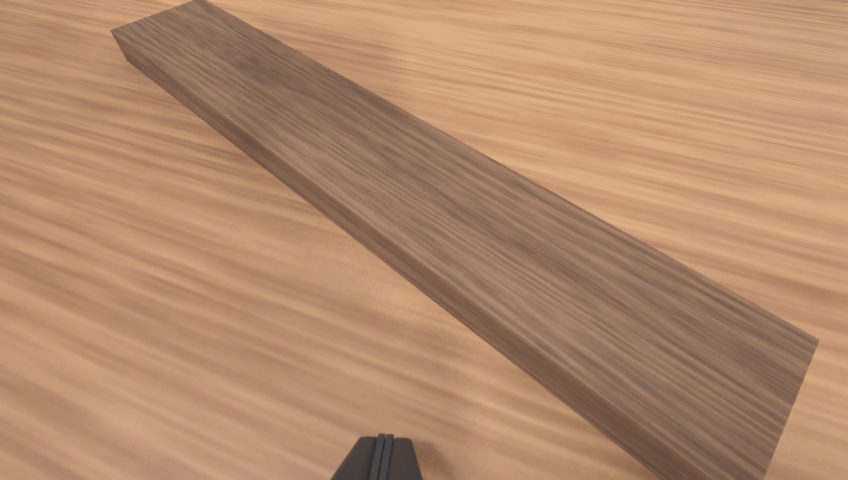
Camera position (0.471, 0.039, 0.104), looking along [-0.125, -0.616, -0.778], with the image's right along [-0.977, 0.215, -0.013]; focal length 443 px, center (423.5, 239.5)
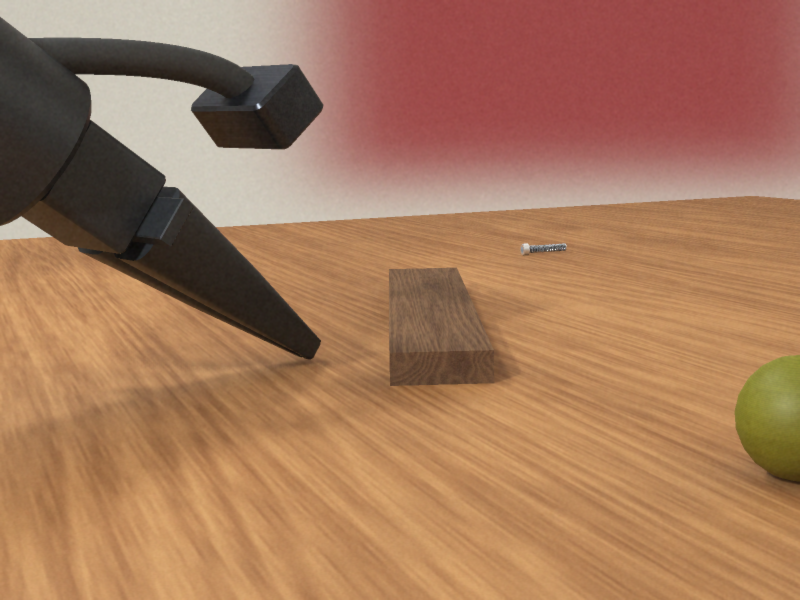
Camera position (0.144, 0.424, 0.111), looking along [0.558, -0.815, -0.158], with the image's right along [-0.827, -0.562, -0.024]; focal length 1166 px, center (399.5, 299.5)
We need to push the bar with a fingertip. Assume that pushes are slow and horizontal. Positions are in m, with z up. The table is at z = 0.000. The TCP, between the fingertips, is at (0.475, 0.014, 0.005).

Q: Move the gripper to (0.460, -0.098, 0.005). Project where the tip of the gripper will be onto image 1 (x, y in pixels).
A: (376, 121)

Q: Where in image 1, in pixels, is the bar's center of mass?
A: (351, 151)

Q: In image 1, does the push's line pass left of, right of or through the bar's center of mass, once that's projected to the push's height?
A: Right of it

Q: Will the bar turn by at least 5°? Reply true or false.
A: true

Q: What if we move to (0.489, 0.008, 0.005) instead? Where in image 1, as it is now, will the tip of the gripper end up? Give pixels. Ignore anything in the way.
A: (319, 438)

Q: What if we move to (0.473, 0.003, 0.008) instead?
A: (388, 394)

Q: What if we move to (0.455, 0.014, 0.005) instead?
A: (480, 429)

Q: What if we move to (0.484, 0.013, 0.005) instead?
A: (341, 458)
